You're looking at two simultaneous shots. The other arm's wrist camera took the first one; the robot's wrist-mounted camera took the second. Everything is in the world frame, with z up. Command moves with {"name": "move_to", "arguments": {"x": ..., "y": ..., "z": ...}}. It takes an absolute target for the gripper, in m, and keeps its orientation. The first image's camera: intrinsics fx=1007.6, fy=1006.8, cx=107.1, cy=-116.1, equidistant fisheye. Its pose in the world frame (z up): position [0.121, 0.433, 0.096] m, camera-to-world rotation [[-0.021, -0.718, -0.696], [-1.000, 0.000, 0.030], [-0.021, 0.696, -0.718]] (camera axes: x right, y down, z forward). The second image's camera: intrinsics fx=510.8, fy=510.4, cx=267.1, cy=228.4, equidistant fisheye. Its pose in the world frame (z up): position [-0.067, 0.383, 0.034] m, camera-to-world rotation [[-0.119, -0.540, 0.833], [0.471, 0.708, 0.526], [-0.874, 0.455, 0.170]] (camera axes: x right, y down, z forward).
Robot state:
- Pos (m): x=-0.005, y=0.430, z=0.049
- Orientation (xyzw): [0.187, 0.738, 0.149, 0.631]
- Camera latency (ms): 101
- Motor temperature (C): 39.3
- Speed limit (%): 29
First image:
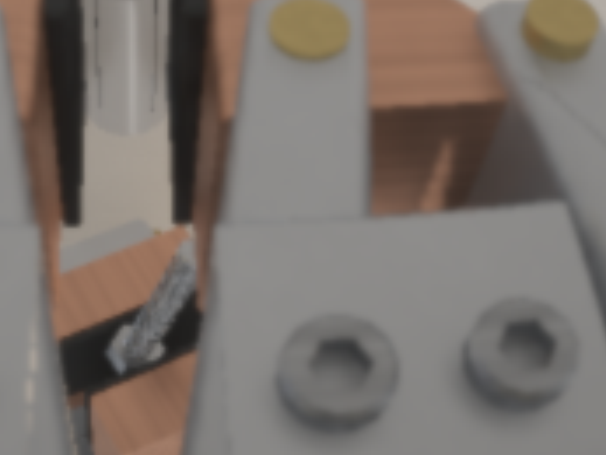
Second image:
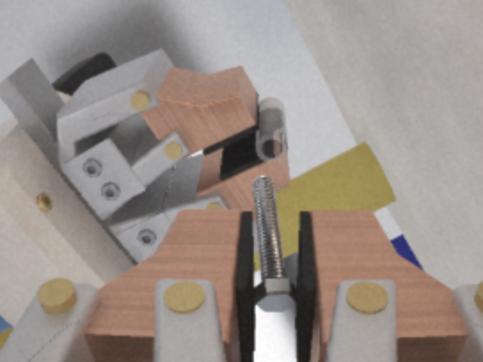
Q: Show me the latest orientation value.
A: [0.187, 0.738, 0.149, 0.631]

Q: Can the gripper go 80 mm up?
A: {"name": "move_to", "arguments": {"x": -0.005, "y": 0.430, "z": 0.129}}

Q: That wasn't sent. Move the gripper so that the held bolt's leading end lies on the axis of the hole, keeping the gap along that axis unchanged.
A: {"name": "move_to", "arguments": {"x": -0.005, "y": 0.438, "z": 0.051}}
